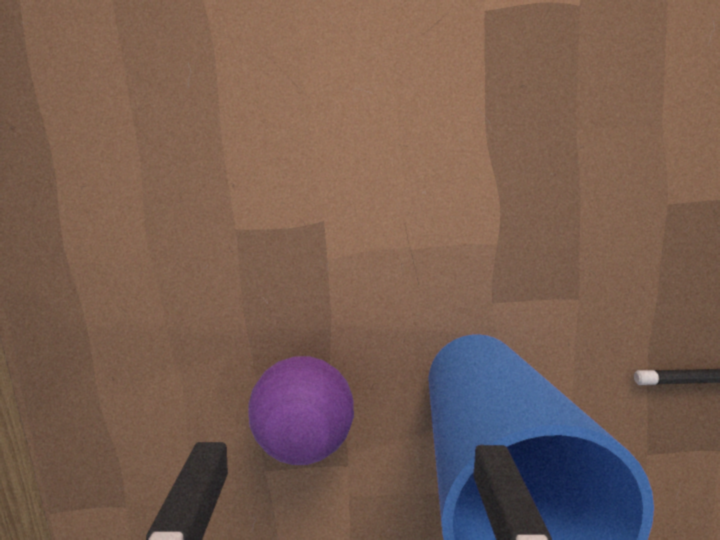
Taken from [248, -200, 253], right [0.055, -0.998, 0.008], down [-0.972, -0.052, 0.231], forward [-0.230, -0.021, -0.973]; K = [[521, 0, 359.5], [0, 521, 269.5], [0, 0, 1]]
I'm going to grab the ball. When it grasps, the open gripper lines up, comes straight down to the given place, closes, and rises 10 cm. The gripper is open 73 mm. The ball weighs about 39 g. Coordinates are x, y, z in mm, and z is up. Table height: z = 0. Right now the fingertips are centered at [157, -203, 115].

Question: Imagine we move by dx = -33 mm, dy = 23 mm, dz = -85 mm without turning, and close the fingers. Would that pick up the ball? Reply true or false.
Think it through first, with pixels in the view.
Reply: Open fingertips: [222, 413] and [378, 414]
Their height above the table: 30 mm
Way in: clear.
The fingers overlap it by 20 mm from their tips.
Width at the pads: 48 mm
Once gripped, the pads press on it about 10° from head-on.
Weight: about 39 g
Center of mass: [301, 409], 1 mm horizontally from the middle of where it's gripped
The pads can hold that.
Answer: true

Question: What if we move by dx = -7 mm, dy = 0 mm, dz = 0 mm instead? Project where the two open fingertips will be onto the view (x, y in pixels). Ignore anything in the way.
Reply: [227, 478] and [471, 481]

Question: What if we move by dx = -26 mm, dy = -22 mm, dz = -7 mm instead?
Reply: [302, 520] and [527, 522]

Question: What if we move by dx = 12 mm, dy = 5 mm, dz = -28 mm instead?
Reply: [231, 378] and [444, 380]

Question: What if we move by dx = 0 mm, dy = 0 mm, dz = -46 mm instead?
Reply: [256, 386] and [447, 389]
